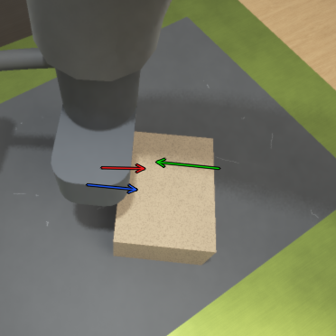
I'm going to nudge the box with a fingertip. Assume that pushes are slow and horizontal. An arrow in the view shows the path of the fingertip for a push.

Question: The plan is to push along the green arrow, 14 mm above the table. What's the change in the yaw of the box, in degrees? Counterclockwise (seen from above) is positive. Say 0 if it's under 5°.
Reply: 36
